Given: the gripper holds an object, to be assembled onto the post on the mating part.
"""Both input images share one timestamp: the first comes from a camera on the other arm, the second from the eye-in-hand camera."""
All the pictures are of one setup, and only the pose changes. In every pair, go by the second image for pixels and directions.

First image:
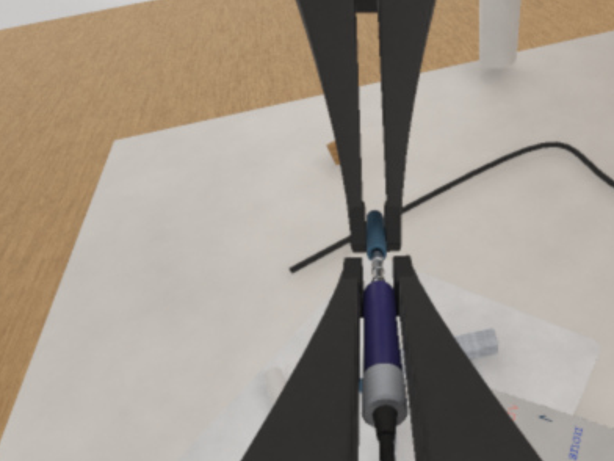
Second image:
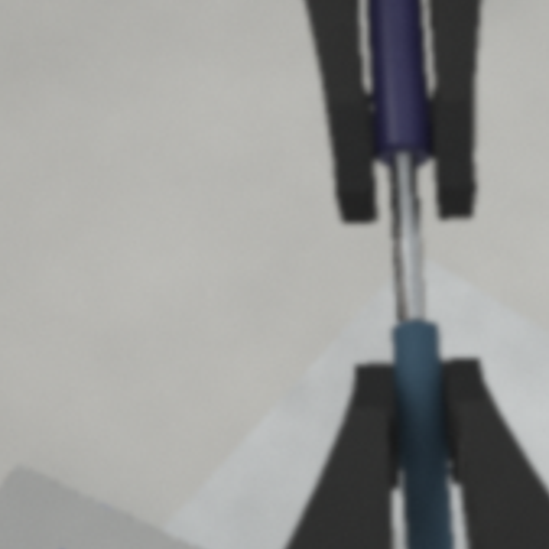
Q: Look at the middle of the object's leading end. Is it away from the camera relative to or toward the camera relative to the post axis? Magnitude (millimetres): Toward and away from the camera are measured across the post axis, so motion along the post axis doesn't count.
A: 0 mm
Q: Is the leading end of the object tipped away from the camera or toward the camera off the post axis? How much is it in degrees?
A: Toward, 0.2 deg
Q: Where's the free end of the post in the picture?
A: (414, 321)
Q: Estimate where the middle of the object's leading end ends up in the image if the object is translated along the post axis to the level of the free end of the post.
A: (414, 321)
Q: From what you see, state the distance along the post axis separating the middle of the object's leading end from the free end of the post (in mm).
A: 1 mm

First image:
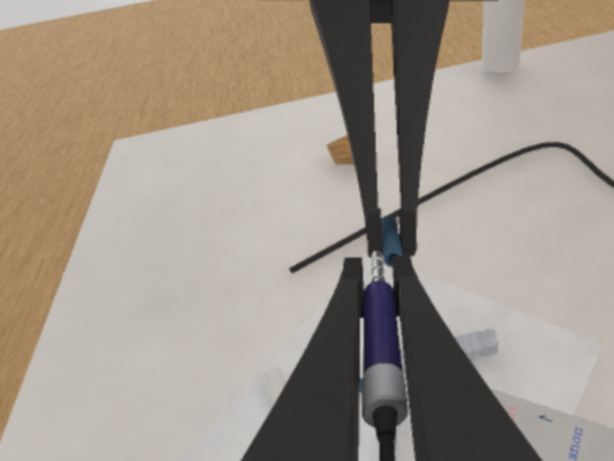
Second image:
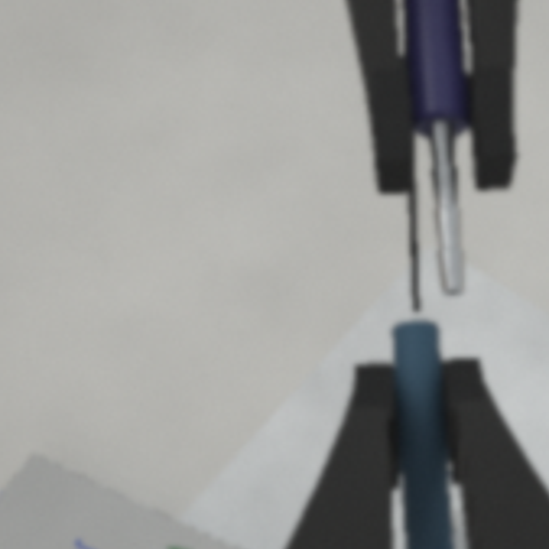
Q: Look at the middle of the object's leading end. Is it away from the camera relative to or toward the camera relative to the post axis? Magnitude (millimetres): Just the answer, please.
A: Away, 4 mm
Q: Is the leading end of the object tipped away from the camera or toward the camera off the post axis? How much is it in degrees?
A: 0.0 deg
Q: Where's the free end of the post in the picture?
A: (453, 292)
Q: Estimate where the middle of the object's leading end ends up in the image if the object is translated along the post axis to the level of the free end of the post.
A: (413, 302)
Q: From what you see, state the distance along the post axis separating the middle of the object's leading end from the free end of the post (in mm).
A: 4 mm

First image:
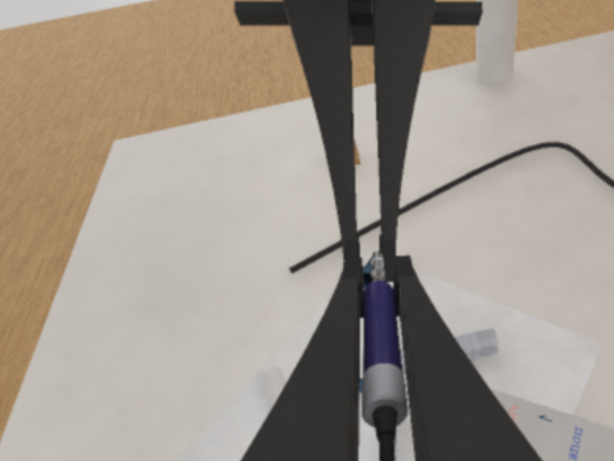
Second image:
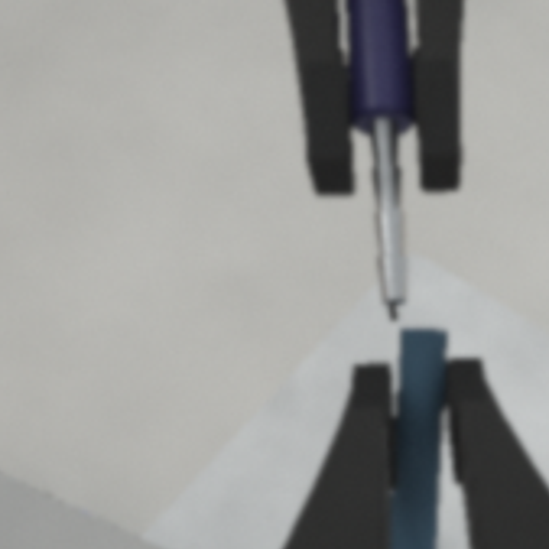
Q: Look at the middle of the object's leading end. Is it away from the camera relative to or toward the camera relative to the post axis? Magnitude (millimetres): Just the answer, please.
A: Away, 10 mm
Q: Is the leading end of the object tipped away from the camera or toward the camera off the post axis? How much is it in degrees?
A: Toward, 17.3 deg
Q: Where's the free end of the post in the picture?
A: (394, 302)
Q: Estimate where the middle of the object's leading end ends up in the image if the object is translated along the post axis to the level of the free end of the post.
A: (423, 321)
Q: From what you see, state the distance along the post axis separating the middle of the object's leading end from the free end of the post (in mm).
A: 1 mm
